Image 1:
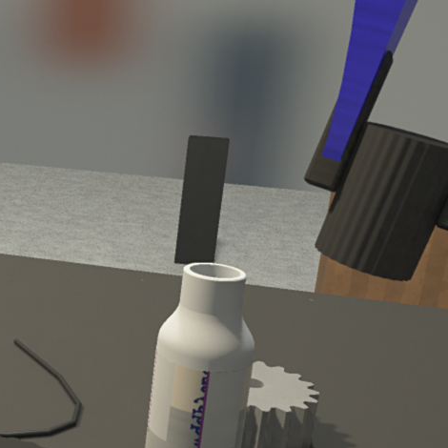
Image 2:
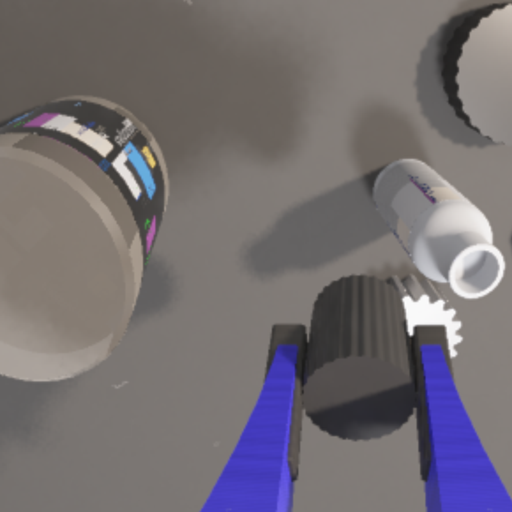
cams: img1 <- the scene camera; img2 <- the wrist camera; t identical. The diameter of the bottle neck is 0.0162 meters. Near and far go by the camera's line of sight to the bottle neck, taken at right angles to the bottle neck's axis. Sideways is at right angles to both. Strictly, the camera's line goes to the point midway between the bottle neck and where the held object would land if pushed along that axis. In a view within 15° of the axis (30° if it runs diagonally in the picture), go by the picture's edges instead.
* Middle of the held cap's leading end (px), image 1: x=362, y=261
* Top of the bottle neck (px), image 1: x=214, y=271
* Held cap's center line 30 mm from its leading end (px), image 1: x=412, y=143
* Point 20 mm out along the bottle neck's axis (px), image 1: x=224, y=197
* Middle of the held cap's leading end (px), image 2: x=359, y=315
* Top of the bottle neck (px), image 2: x=477, y=272
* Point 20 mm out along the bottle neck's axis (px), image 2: x=508, y=308
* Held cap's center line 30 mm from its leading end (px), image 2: x=359, y=395
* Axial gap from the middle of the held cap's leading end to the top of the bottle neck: 9 mm
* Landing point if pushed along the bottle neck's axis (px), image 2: x=352, y=298
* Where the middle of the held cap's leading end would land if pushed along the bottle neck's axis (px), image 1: x=355, y=294
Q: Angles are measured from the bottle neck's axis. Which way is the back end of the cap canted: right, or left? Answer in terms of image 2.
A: It's canted left.
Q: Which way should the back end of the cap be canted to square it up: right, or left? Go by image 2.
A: It should be canted right.
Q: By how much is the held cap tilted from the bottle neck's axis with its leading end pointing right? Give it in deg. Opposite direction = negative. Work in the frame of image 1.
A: -12
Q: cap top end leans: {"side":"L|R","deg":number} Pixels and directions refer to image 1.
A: {"side":"R","deg":12}
